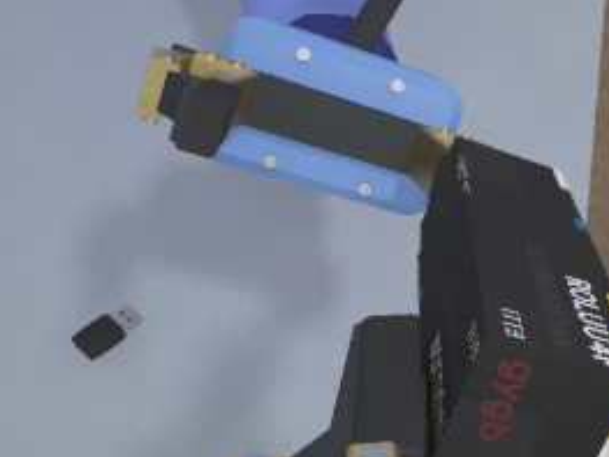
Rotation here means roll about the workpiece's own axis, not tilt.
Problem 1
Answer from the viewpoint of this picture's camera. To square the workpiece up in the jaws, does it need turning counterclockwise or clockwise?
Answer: Counterclockwise
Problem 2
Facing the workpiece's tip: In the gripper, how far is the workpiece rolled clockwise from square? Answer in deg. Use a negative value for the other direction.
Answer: -22
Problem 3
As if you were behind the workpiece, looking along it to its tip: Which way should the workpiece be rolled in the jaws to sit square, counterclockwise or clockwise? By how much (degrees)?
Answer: Counterclockwise, 22°
